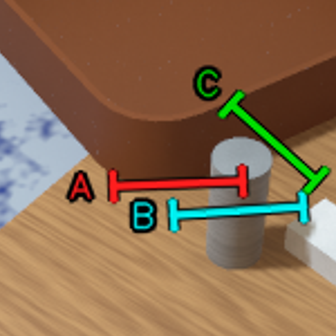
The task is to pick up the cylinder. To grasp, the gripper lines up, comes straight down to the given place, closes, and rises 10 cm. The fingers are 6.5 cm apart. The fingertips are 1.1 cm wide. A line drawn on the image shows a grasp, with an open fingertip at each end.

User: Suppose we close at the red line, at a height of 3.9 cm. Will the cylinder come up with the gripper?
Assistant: No.
